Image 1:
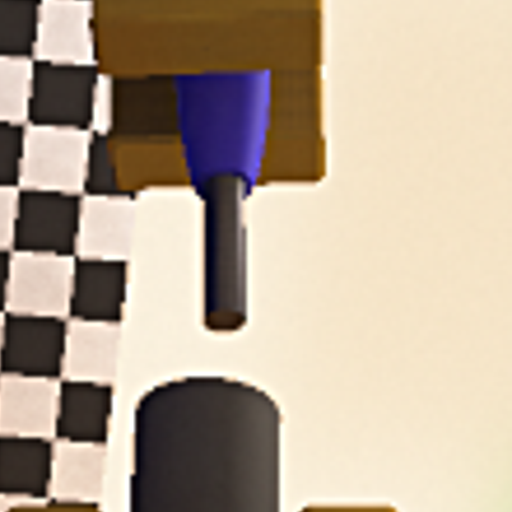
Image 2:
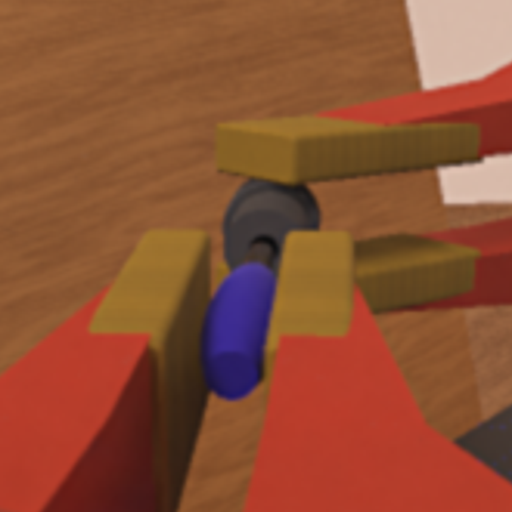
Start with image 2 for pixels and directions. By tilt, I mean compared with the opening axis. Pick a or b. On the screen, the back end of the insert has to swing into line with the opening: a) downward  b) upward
b

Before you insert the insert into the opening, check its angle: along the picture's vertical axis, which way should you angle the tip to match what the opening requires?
Down

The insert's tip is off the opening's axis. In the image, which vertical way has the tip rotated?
Up

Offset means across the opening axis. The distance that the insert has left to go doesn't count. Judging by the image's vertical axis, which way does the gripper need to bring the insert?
Down

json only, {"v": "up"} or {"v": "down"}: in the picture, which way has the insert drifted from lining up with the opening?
{"v": "up"}
